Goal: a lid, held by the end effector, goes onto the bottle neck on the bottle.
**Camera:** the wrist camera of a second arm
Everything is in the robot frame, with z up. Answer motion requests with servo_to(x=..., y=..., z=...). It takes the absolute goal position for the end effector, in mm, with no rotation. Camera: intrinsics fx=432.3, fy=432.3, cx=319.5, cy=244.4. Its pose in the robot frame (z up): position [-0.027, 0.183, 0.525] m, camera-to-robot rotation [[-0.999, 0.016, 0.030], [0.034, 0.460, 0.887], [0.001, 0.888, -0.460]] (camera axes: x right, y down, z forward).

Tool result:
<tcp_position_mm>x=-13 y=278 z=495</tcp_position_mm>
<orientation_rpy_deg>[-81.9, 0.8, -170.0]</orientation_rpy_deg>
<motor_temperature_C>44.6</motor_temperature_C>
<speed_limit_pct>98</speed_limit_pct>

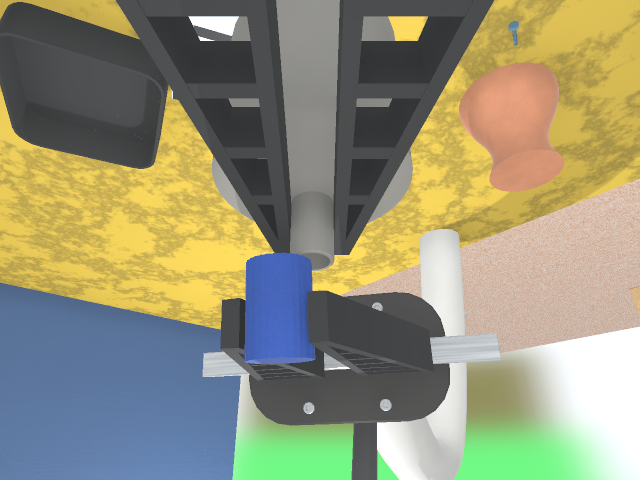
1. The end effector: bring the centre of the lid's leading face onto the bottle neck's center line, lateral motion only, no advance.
servo_to(x=-21, y=281, z=495)

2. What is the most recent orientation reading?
[-81.9, 0.8, -170.0]
